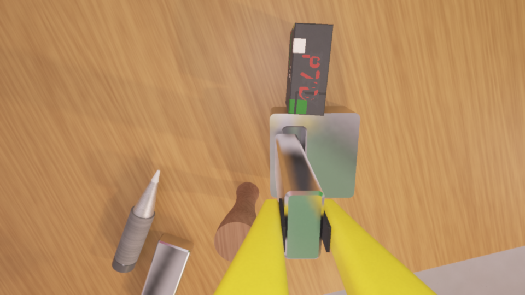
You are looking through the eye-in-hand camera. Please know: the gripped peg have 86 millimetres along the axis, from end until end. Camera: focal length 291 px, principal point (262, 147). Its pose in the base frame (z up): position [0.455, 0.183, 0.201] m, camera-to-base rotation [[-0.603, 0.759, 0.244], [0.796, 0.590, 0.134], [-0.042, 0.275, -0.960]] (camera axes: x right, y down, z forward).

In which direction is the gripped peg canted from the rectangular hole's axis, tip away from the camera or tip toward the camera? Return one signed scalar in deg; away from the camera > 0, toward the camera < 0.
-1.0
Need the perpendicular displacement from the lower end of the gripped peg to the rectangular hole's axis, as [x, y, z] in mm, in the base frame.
[-5.5, 2.8, 0.0]
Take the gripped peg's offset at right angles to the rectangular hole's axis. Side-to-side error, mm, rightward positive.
-6.0 mm
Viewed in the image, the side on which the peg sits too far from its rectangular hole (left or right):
Left
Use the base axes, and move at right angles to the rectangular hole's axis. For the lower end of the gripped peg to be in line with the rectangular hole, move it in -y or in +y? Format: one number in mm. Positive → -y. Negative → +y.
-2.8
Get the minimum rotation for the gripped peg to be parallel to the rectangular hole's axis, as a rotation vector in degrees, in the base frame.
[2, 1, 0]
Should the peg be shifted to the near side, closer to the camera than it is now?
Yes
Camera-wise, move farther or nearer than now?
Nearer
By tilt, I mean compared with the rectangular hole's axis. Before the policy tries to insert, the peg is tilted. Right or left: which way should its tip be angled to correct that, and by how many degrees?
Right, 2.3 degrees
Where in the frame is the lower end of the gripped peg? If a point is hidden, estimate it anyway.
(285, 154)
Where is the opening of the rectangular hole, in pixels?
(294, 149)
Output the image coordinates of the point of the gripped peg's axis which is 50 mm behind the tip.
(293, 186)
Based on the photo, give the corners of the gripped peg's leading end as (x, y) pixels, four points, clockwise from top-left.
(276, 135), (295, 135), (294, 173), (276, 173)
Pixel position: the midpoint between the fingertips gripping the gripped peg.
(298, 209)
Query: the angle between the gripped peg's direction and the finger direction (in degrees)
0.0 deg
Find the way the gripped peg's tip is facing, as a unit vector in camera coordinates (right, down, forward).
[0.00, -0.28, 0.96]
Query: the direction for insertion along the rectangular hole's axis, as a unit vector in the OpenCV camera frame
[0.04, -0.28, 0.96]
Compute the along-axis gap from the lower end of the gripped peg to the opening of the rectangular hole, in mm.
4.0 mm
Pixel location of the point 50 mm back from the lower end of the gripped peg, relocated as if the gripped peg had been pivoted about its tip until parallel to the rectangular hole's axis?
(289, 185)
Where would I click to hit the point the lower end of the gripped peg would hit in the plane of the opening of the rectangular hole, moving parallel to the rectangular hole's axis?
(285, 153)
